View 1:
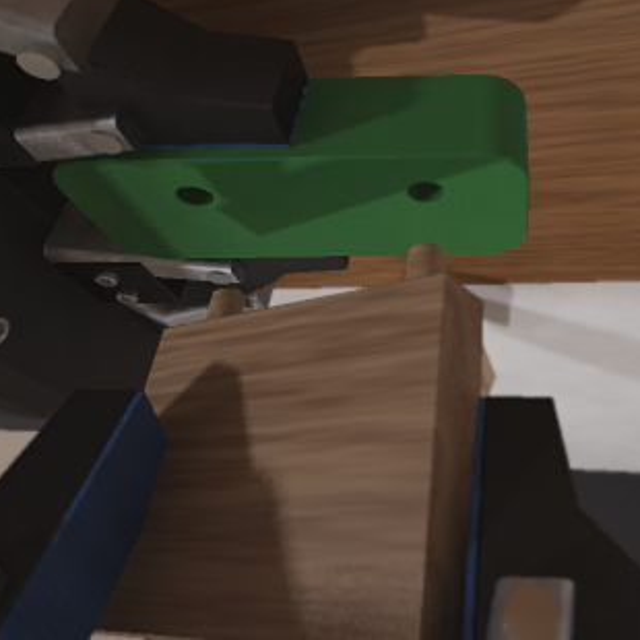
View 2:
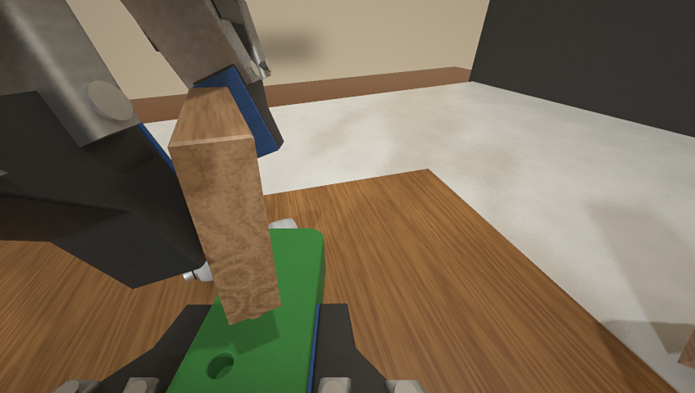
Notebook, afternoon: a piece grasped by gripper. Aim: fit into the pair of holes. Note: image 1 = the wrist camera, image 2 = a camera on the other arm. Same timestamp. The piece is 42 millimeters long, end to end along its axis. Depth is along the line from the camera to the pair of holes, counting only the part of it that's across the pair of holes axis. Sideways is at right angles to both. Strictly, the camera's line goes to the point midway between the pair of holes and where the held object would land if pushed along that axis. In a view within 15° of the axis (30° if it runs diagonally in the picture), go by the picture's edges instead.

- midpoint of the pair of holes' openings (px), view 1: (310, 195)
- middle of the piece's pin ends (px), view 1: (321, 272)
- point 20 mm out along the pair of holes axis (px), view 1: (284, 319)
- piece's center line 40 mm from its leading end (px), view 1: (254, 621)
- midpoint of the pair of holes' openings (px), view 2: (247, 297)
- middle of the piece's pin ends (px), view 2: (246, 257)
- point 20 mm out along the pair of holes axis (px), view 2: (231, 245)
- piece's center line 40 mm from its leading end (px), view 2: (211, 112)
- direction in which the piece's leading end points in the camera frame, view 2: [-0.02, 0.86, 0.50]
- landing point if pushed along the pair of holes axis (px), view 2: (254, 287)
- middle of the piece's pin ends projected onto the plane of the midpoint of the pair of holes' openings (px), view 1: (334, 198)
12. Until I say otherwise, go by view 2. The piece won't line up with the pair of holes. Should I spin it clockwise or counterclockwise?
Spin it 26° clockwise.
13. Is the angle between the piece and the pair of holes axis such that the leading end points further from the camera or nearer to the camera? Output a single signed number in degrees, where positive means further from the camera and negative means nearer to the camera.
2
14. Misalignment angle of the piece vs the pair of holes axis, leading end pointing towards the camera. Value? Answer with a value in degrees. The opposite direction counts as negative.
-2
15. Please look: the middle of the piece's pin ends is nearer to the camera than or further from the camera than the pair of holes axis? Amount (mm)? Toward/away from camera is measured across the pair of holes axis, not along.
further, 2.5 mm
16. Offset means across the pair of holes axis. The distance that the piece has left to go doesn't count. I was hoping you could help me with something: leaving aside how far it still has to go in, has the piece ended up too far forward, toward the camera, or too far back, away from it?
back
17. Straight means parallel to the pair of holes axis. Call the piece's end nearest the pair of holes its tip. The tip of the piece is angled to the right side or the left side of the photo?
It is angled to the left side.
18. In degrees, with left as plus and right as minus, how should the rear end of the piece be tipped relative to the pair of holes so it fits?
+2°
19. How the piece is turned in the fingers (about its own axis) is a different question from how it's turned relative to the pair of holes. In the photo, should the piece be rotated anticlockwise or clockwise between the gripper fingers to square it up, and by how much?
It should be rotated 26° clockwise between the fingers.
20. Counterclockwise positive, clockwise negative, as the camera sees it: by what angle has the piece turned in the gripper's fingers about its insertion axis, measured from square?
26°
